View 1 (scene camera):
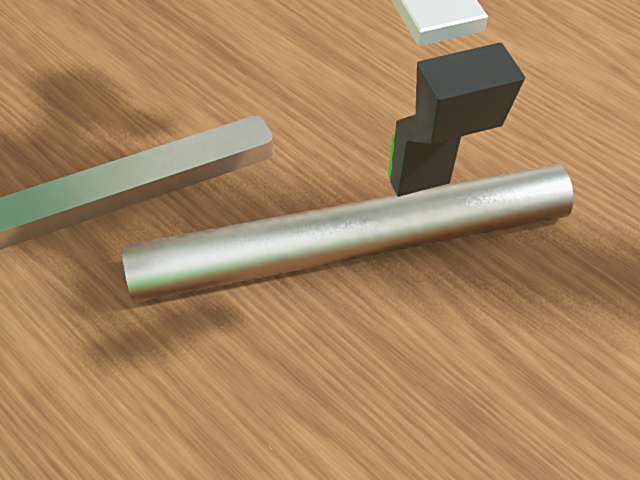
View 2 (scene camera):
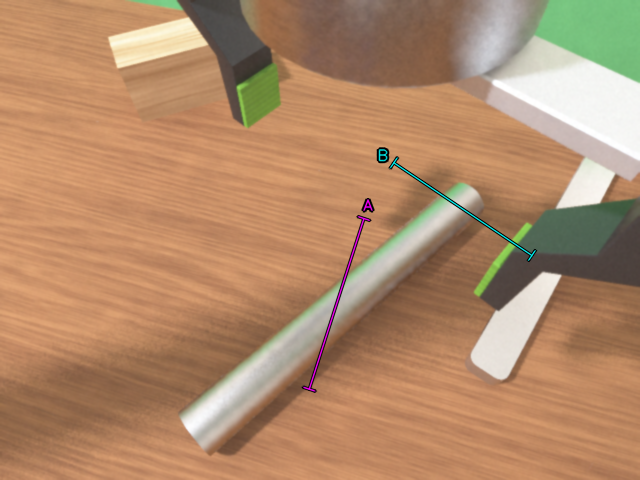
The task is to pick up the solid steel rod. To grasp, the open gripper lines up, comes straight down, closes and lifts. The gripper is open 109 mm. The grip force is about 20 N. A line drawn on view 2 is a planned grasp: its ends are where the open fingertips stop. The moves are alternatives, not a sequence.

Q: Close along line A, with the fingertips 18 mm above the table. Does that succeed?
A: No.

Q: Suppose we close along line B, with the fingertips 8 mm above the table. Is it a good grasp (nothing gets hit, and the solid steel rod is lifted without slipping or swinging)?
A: No.
